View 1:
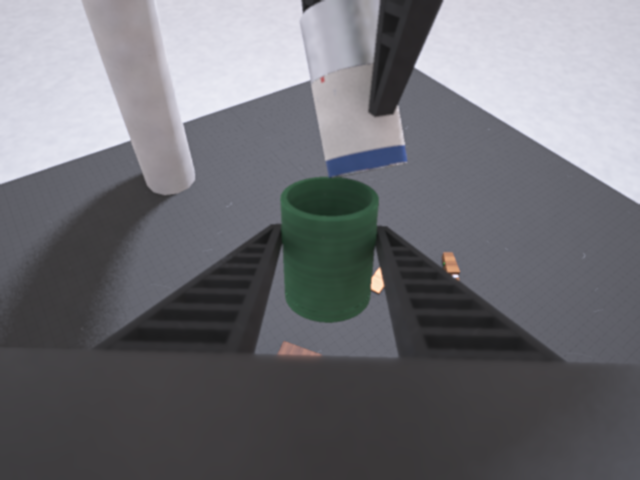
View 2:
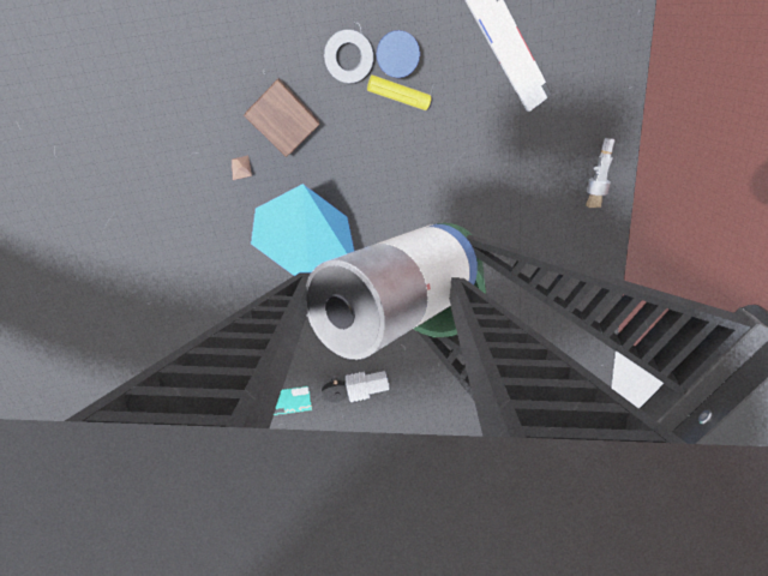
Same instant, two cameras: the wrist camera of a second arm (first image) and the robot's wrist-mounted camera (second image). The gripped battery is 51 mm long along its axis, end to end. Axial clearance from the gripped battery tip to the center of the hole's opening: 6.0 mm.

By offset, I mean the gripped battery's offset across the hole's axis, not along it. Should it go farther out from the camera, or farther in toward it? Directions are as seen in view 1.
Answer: Farther in toward the camera, 7.1 mm.

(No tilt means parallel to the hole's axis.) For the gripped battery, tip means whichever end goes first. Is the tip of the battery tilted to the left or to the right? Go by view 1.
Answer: The tip is tilted to the right.

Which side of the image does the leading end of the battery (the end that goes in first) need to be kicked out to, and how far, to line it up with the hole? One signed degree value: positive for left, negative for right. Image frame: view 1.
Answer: 13°

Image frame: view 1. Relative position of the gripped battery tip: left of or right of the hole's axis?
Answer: Right

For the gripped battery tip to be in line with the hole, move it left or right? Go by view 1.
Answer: Left

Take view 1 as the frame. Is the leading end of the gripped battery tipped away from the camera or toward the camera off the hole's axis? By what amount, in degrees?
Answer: Toward, 24°

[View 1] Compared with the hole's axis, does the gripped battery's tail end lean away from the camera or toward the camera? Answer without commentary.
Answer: Away

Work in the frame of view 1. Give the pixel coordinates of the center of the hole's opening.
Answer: [329, 195]

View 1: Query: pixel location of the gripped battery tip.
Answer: [367, 171]

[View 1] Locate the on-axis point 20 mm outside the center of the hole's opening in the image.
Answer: [330, 135]

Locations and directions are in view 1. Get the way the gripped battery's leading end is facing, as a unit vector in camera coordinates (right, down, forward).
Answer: [0.19, 0.97, 0.12]

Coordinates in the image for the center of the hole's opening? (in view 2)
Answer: [439, 296]

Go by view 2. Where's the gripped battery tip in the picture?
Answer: [441, 263]

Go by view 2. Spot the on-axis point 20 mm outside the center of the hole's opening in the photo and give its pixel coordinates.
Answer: [436, 320]

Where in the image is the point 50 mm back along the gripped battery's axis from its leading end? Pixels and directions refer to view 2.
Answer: [341, 311]

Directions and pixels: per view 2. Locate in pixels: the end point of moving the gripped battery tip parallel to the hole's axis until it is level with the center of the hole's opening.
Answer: [442, 257]

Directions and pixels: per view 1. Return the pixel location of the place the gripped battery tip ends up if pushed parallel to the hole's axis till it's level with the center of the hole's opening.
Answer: [366, 187]
